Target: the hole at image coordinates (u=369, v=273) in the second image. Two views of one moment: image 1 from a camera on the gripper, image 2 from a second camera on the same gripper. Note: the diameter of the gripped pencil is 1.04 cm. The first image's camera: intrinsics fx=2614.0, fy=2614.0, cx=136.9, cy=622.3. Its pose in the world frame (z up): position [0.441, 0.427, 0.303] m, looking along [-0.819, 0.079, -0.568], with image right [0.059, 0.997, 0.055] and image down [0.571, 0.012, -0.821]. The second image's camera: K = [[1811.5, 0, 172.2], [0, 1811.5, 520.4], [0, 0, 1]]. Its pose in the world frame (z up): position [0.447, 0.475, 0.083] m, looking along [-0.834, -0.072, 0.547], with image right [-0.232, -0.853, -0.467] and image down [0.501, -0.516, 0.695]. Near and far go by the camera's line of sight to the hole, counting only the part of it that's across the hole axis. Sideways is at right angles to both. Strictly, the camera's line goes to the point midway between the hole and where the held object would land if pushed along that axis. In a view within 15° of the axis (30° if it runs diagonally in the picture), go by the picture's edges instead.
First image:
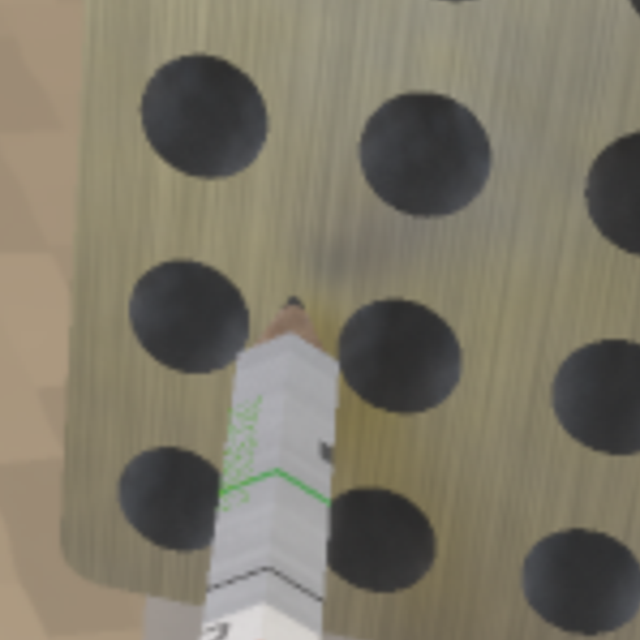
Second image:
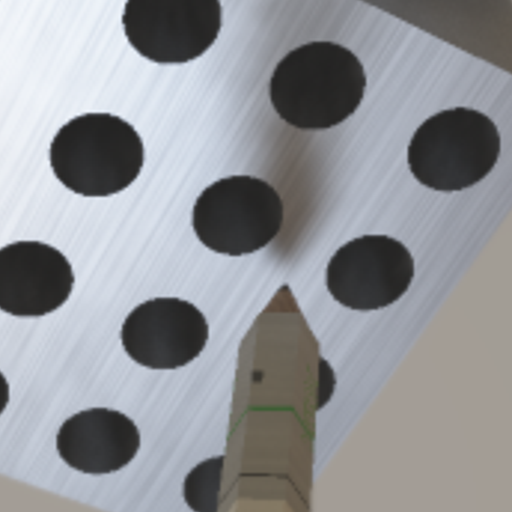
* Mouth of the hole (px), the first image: (189, 317)
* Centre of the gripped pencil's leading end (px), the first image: (294, 301)
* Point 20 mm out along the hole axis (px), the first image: (130, 414)
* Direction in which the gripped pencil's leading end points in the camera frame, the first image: [0.10, -0.57, 0.82]
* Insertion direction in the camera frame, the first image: [0.28, -0.53, 0.80]
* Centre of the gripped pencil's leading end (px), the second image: (285, 287)
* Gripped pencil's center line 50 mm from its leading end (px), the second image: (265, 492)
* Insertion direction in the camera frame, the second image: [-0.07, -0.65, 0.76]
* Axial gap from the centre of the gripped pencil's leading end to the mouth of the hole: 0.0030 m
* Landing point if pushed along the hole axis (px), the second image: (282, 275)
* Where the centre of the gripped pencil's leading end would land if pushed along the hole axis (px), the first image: (301, 287)

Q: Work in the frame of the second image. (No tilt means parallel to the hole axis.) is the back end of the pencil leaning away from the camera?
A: no

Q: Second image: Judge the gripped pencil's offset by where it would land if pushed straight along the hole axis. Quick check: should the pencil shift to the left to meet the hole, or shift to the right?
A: It should shift to the right.

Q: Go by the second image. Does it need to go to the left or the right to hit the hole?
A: right

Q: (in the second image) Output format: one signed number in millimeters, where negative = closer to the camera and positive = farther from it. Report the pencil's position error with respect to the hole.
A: -3.3

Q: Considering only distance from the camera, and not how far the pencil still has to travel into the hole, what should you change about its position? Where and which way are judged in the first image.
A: Move it farther from the camera

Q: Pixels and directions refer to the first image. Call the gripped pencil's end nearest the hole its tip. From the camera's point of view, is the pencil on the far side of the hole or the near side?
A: The near side
